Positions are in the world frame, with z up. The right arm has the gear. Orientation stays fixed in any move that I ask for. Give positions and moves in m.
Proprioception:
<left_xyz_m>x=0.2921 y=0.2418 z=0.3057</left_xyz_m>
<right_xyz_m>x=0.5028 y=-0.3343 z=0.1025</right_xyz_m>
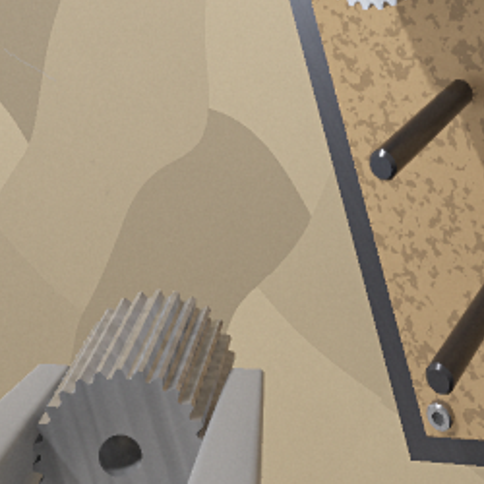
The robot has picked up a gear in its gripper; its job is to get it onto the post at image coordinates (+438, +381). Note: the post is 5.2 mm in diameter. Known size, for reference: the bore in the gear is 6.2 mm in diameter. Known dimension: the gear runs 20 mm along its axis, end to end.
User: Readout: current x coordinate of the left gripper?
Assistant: 0.2921 m
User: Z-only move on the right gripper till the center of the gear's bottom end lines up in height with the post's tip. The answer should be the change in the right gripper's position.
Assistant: x=0.0000 y=0.0000 z=-0.0166
